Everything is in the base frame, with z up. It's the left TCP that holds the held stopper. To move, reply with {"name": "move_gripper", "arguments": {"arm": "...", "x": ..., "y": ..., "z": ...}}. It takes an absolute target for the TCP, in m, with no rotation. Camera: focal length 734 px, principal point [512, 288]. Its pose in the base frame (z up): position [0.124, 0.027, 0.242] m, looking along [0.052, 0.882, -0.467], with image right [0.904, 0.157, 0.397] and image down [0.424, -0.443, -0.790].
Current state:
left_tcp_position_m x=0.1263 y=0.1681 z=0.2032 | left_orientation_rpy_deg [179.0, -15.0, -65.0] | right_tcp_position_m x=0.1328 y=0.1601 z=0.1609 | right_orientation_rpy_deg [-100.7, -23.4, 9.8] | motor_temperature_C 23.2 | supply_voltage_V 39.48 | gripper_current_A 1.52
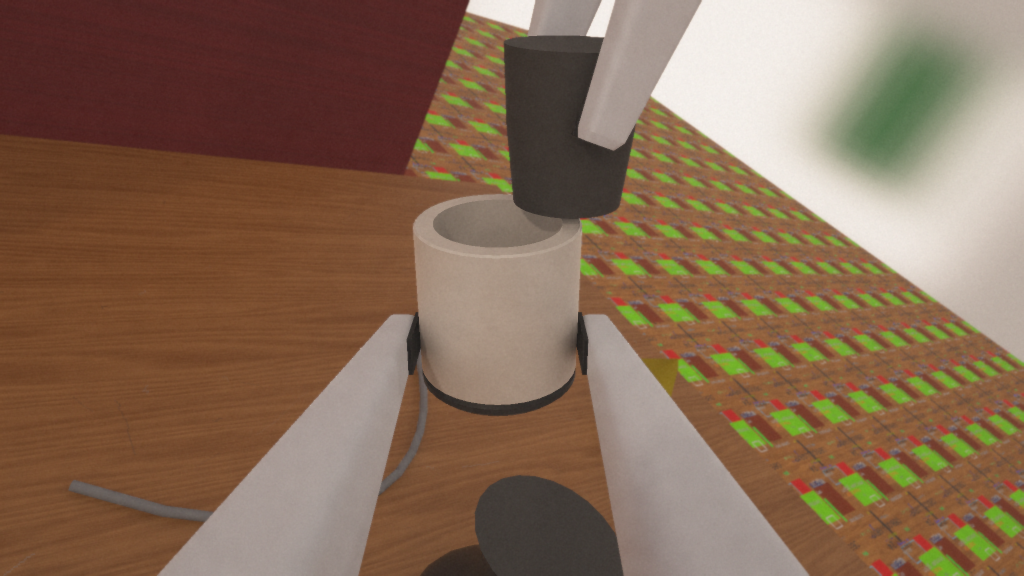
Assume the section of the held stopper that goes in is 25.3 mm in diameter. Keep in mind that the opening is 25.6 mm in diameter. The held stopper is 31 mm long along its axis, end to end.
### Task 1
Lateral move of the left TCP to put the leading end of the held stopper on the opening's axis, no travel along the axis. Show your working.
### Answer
Now at x=0.1263 y=0.1681 z=0.2032
Move by x=-0.0115 y=-0.0099 z=-0.0051
x: 0.1263 - 0.0115 = 0.1148
y: 0.1681 - 0.0099 = 0.1582
z: 0.2032 - 0.0051 = 0.1981
Answer: {"name": "move_gripper", "arguments": {"arm": "left", "x": 0.1148, "y": 0.1582, "z": 0.1981}}

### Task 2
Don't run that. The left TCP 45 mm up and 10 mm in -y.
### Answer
{"name": "move_gripper", "arguments": {"arm": "left", "x": 0.1263, "y": 0.1581, "z": 0.2482}}
